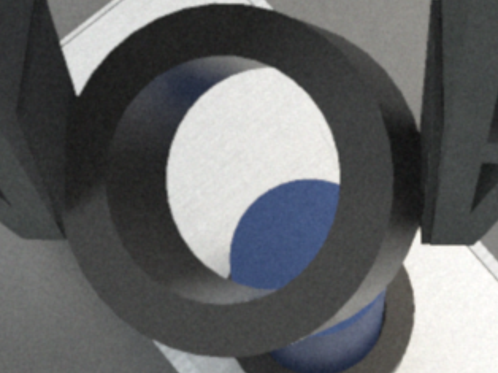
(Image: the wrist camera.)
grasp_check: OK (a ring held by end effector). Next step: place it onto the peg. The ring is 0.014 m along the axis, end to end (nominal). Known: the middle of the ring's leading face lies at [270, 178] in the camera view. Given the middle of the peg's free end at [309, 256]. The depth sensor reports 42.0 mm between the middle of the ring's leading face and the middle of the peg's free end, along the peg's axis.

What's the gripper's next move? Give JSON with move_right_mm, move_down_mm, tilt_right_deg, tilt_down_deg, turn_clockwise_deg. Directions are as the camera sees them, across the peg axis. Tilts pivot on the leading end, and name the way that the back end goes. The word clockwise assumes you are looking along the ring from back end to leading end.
{"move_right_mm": 2.4, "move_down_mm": 0.1, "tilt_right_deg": 14, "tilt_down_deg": -13, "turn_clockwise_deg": 0}

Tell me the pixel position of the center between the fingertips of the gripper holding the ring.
[250, 187]

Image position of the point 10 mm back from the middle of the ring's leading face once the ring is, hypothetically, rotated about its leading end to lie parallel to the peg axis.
[264, 152]

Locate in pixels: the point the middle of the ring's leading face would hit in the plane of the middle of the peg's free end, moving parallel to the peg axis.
[290, 256]
